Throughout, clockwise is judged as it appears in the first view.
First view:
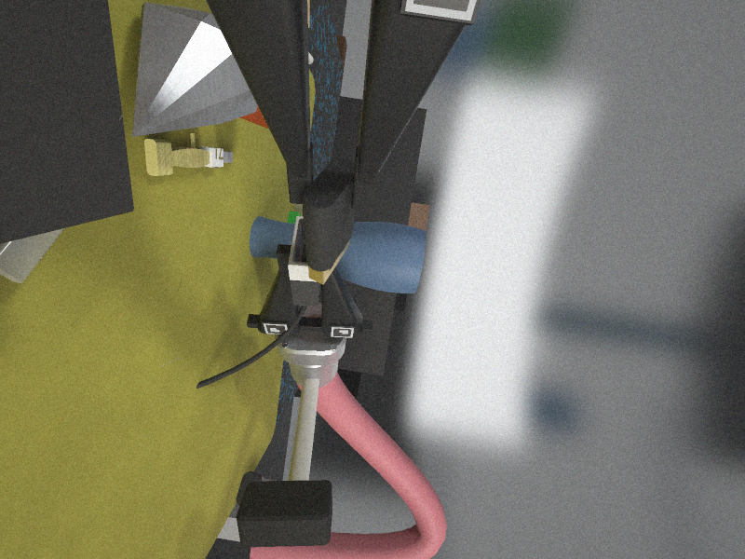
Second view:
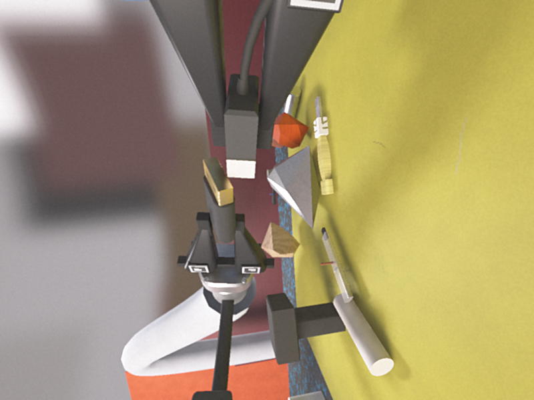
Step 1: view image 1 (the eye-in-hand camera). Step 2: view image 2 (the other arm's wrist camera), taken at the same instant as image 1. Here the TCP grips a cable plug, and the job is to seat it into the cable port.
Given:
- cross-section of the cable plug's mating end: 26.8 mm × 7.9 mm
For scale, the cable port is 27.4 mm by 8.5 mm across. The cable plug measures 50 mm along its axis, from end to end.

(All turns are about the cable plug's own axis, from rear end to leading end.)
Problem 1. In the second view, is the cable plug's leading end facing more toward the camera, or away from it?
toward
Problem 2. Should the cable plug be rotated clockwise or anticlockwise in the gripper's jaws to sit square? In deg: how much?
anticlockwise, 25.1°
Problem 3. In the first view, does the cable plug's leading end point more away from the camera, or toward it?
away
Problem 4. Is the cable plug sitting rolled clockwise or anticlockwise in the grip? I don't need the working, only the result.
clockwise
